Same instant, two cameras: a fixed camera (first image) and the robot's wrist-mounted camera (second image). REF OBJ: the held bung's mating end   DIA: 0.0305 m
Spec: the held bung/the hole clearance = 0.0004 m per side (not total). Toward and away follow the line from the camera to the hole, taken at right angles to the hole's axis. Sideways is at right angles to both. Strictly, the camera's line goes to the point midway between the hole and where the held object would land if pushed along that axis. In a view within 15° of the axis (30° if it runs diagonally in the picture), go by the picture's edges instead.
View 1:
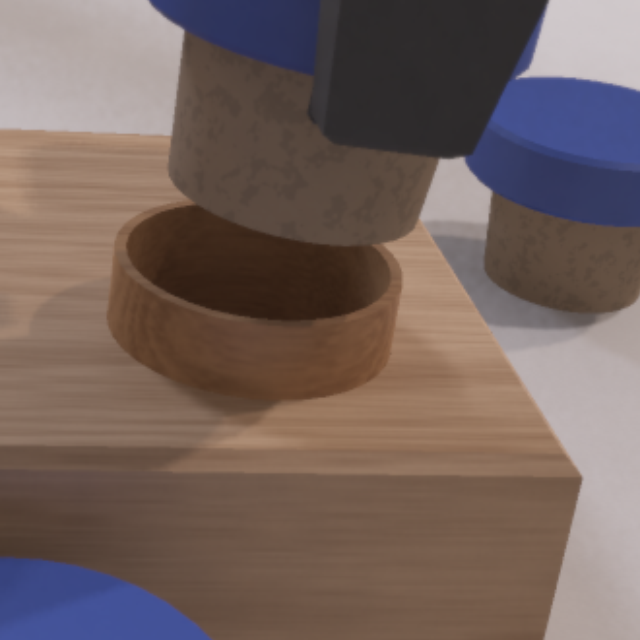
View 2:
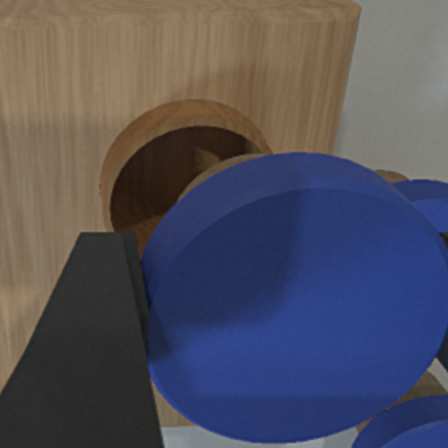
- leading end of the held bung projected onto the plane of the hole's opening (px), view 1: (278, 288)
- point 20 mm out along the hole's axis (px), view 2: (211, 261)
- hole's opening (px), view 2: (193, 205)
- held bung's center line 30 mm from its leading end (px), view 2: (294, 324)
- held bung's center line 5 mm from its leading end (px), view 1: (302, 149)
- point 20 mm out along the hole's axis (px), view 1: (280, 98)
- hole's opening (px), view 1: (258, 258)
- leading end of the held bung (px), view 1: (292, 191)
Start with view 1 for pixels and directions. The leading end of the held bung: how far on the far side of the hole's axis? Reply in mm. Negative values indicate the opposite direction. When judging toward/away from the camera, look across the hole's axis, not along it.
-7.3
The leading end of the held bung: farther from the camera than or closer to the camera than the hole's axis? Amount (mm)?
closer, 7.3 mm
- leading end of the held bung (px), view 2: (249, 232)
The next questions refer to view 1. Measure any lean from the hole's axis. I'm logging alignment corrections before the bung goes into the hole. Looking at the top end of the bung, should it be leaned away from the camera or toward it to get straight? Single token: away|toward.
toward
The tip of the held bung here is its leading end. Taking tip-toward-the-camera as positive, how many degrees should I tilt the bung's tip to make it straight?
-2 degrees
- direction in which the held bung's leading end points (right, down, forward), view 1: [-0.17, 0.90, 0.41]
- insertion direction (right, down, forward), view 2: [-0.02, -0.57, 0.82]
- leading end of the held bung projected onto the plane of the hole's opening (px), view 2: (235, 200)
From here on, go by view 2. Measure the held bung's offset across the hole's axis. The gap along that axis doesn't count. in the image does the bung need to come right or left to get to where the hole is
left
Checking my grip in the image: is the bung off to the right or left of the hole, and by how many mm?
Right, 7.5 mm
